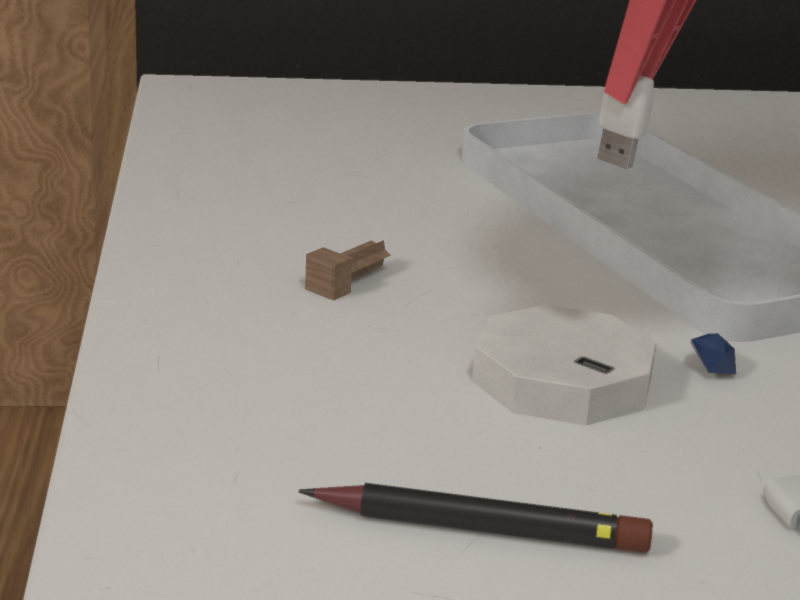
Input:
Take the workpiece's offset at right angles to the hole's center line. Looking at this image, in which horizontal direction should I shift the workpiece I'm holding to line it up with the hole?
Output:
To the right.
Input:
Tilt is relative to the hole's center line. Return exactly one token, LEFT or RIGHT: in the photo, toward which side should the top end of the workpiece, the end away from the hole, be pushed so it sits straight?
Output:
LEFT
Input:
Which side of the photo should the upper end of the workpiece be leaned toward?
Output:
The left.
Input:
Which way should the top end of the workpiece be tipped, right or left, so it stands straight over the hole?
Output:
It should be tipped left.
